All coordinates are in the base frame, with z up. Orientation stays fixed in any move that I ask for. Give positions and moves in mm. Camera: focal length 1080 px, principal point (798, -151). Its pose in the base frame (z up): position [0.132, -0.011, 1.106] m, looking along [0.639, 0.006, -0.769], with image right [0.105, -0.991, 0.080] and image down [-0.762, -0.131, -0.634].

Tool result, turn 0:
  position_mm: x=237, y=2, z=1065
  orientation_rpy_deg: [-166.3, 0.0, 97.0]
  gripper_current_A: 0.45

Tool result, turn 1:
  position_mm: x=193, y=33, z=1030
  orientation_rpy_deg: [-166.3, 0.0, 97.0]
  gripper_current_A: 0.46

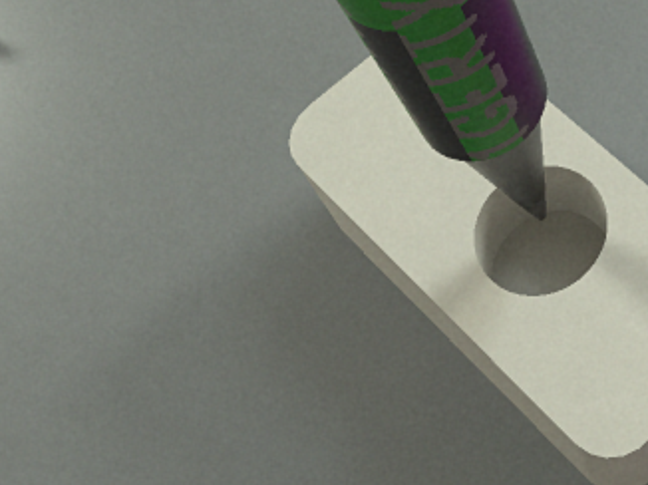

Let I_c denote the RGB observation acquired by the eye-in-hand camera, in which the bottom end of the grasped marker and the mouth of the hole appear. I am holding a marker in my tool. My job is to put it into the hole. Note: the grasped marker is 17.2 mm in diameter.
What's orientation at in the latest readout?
[-166.3, 0.0, 97.0]

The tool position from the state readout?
x=193, y=33, z=1030

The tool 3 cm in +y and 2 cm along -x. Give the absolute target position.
x=173, y=63, z=1030
